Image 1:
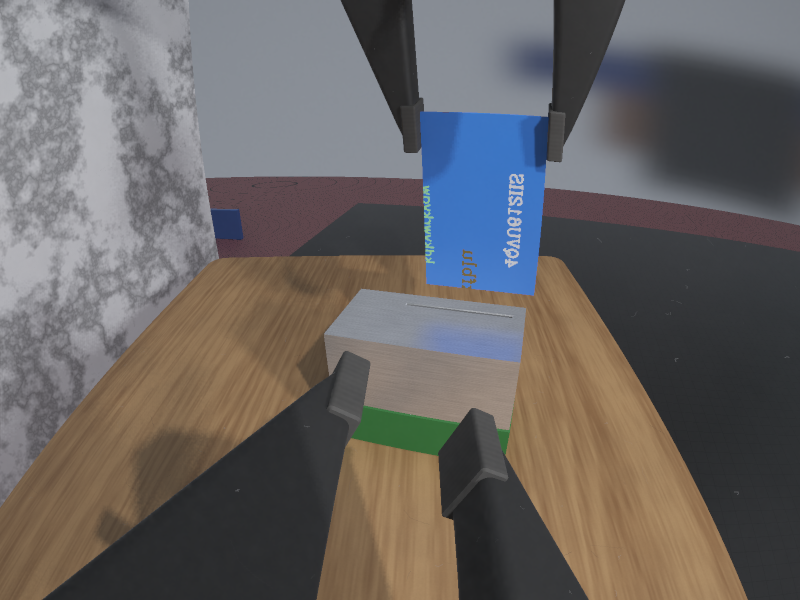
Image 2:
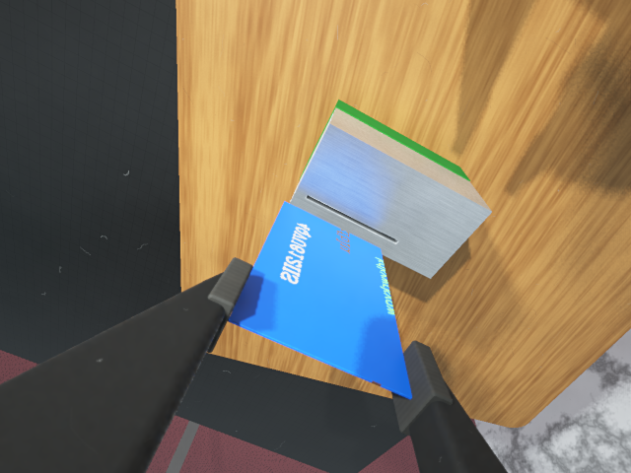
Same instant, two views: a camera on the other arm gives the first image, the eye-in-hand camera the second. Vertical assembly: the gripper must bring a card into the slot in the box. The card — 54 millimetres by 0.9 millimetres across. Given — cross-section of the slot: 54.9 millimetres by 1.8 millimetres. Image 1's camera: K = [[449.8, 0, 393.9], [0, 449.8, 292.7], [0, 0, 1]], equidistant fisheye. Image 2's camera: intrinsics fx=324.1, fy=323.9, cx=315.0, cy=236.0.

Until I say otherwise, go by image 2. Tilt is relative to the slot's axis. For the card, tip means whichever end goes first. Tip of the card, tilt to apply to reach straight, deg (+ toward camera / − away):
5°
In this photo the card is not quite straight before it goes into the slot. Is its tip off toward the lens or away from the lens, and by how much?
Away from the lens, 5°
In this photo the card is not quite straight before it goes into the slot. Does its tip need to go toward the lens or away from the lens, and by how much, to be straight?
Toward the lens, 5°
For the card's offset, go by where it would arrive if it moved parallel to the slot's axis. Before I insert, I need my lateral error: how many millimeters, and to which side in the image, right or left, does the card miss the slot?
9.7 mm, left
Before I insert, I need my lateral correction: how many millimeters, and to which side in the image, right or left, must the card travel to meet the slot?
9.7 mm, right
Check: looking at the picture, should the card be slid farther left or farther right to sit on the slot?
Farther right
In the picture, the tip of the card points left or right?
left
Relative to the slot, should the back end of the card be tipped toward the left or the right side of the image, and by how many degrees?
Toward the left side, 2 degrees
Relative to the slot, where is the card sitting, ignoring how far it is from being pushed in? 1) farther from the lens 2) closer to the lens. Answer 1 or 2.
2
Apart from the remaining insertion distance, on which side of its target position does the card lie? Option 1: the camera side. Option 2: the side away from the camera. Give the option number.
1
